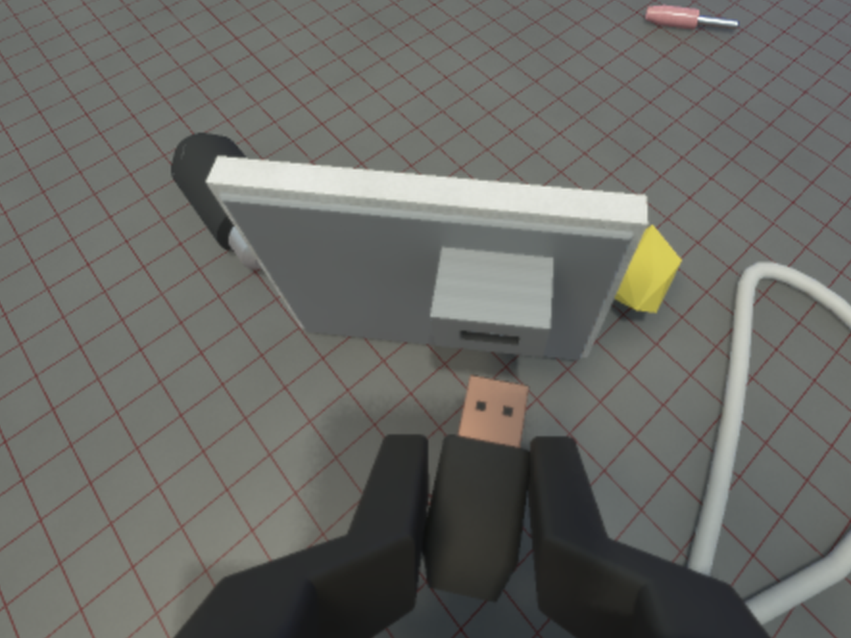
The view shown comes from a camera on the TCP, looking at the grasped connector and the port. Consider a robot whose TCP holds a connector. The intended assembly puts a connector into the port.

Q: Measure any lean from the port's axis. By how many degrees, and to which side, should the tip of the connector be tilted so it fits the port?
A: 4.7° to the left

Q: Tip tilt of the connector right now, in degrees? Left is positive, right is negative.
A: -4.7°

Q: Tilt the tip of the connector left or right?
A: Left

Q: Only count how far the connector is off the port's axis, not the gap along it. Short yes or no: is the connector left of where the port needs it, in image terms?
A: No

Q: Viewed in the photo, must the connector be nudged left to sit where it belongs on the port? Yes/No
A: Yes

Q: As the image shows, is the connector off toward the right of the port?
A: Yes
